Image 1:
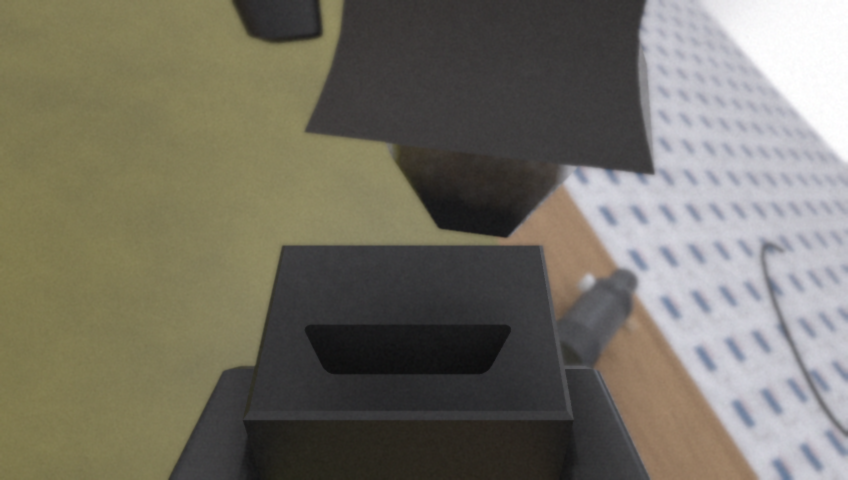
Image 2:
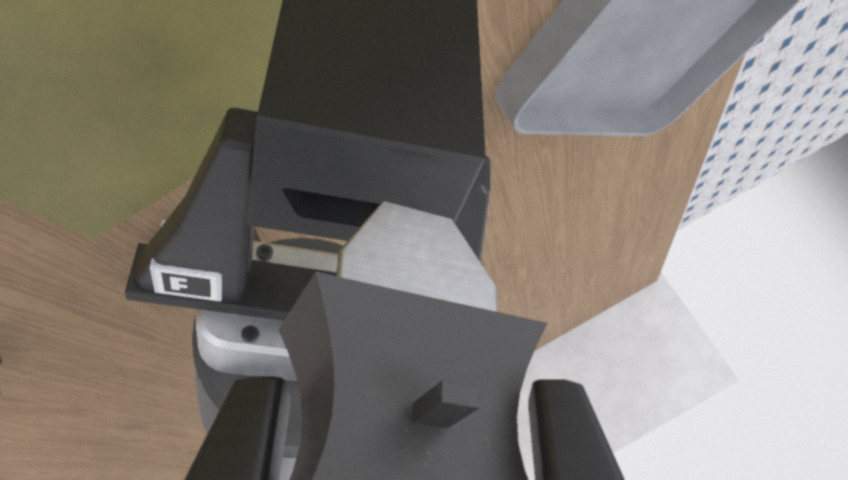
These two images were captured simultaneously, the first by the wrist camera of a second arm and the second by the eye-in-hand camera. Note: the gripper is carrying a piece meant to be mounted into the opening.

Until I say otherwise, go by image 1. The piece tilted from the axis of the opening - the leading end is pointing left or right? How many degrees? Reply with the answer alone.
Left, 1.0°
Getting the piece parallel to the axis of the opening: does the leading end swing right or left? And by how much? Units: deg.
Right, 1.0°
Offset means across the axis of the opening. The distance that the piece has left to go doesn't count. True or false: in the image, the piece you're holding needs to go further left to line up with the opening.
True
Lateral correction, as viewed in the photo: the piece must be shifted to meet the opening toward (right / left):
Left
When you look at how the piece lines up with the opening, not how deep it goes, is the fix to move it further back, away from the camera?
No
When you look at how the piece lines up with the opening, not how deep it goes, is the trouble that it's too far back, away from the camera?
Yes
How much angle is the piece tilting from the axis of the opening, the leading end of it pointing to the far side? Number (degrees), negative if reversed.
+4.1
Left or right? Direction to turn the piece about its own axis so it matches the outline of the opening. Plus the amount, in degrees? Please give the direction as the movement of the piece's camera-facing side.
Right, 9.8°
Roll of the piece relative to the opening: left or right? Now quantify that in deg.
Left, 9.8°
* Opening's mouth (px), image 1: (407, 348)
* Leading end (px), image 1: (474, 224)
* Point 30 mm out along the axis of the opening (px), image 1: (401, 158)
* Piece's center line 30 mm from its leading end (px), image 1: (493, 19)
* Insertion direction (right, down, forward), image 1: [0.00, 0.74, 0.68]
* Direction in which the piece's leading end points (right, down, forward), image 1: [-0.02, 0.69, 0.73]
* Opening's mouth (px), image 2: (352, 212)
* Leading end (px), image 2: (414, 216)
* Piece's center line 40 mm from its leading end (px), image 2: (407, 454)
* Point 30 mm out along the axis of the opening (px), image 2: (339, 355)
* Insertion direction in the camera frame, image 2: [0.01, -0.80, 0.60]
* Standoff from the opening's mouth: 9.3 mm
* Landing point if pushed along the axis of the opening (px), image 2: (415, 174)
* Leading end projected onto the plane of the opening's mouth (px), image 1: (471, 272)
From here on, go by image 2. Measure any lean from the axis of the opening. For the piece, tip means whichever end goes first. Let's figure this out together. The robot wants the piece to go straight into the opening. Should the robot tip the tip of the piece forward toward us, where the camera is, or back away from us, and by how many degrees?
Back away from us, 4.2 degrees.
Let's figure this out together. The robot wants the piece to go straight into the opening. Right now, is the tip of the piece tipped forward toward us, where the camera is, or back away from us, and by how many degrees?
Forward toward us, 4.2 degrees.
